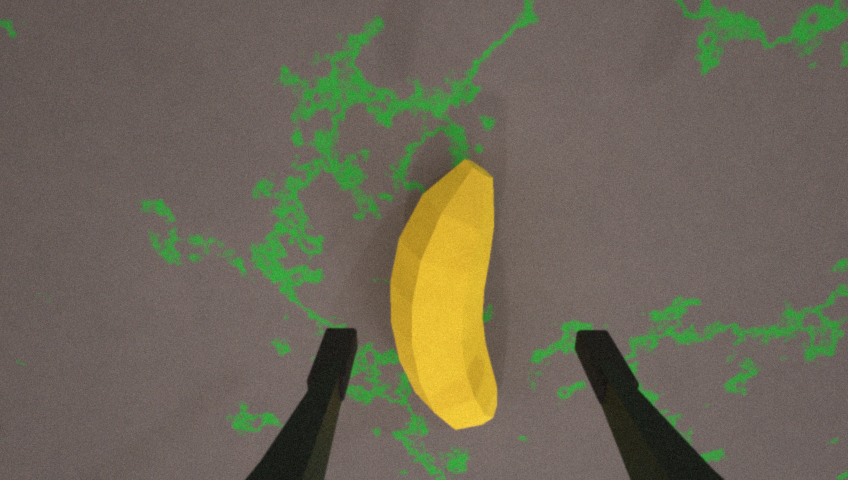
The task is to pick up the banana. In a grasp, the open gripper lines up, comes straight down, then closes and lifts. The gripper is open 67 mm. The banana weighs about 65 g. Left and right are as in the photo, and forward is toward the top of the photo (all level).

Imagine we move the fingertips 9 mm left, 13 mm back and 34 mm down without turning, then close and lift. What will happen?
It's held firmly, and lifts cleanly.

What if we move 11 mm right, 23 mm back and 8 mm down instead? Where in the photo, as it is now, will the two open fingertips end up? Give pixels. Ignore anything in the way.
[396, 381] and [593, 383]

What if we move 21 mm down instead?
[366, 302] and [558, 304]

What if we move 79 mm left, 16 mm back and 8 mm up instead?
[104, 391] and [318, 394]
